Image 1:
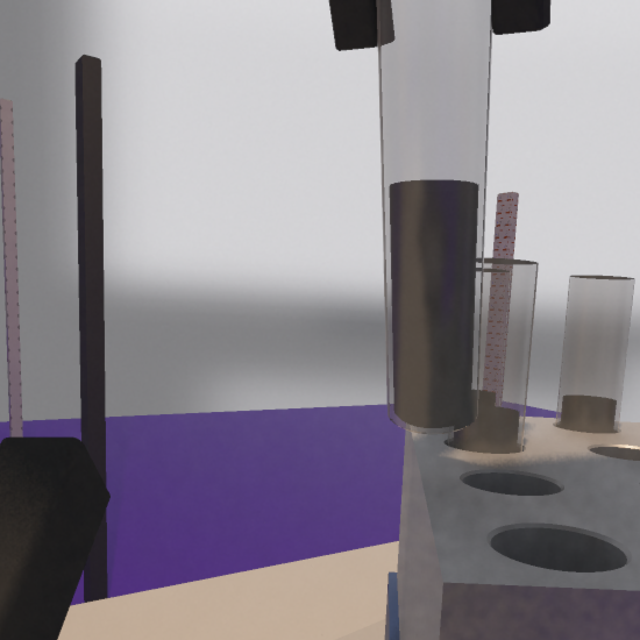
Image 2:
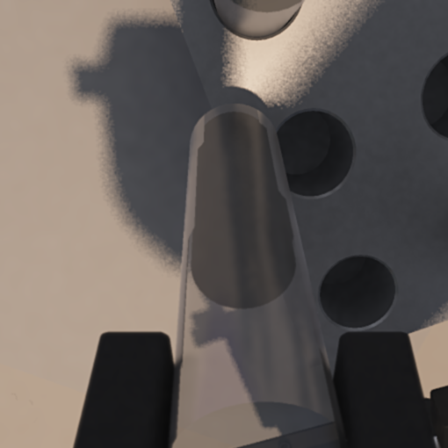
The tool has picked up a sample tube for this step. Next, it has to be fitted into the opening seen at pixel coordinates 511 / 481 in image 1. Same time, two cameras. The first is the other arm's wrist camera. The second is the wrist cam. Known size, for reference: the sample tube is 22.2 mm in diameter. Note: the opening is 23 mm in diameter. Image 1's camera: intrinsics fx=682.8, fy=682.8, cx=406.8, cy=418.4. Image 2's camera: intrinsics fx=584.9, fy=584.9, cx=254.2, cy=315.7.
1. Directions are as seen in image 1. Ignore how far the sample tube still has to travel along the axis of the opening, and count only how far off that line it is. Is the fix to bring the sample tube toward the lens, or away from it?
Toward the lens, 8.2 mm.

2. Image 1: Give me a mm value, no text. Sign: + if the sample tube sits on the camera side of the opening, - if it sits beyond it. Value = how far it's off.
-8.2

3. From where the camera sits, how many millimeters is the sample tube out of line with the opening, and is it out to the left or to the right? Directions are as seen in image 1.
20.0 mm, to the left

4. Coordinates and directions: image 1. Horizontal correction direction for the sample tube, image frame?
right

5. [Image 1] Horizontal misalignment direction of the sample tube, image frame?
left

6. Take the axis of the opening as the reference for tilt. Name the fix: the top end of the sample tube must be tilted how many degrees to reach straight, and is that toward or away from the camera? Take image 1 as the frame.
17.2 degrees away from the camera

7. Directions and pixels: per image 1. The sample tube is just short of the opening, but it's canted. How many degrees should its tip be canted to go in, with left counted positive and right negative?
+2.0°

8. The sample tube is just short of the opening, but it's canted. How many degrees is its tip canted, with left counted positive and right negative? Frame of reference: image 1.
-2.0°
